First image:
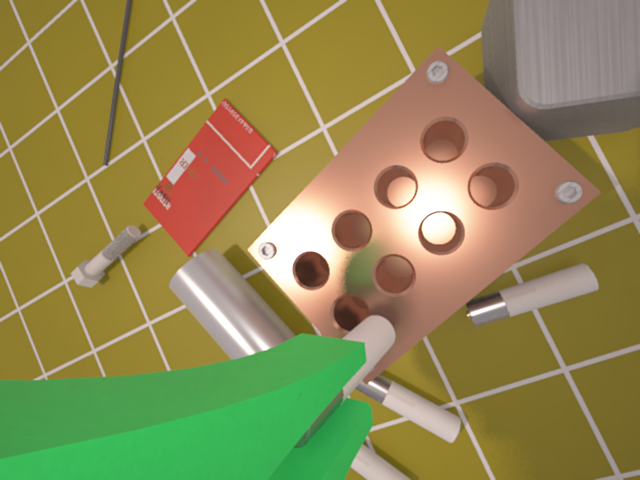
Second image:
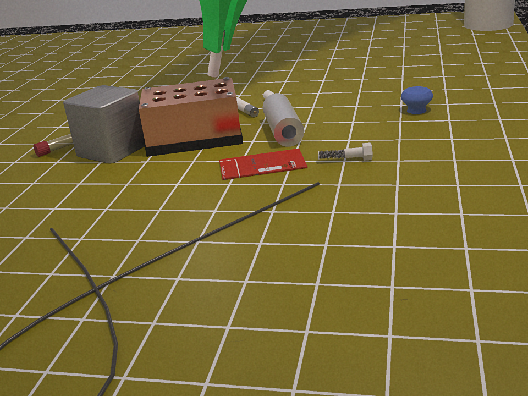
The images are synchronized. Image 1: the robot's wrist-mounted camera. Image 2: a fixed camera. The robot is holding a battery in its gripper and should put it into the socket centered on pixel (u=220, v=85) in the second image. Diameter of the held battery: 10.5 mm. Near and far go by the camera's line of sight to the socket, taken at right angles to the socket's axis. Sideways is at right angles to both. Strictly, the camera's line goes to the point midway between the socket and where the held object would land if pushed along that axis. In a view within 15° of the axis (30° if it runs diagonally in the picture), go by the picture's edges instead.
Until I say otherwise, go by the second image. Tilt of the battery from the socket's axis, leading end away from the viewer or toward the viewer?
Away
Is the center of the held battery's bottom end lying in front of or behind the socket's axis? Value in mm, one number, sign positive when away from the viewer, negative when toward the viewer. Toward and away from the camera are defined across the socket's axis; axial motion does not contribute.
8.7
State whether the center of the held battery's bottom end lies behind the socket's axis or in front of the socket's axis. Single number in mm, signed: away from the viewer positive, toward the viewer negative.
8.7
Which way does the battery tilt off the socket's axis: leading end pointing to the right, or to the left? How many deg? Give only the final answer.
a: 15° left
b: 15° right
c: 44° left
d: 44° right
a
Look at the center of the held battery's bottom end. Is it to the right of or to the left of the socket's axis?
Left
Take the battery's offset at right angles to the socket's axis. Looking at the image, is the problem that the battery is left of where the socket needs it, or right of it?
It's left of it.
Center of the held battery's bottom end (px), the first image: (378, 332)
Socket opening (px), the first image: (350, 314)
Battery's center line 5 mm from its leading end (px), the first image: (371, 339)
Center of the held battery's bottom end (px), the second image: (212, 75)
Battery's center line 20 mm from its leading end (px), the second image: (216, 55)
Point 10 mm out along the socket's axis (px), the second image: (219, 74)
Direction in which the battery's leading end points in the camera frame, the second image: [-0.18, 0.84, 0.52]
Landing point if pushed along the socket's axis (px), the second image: (214, 83)
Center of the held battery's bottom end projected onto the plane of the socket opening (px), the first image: (382, 324)
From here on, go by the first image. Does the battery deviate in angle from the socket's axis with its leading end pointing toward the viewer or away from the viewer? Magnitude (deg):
Toward, 13°
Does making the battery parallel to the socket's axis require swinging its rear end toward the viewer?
Yes
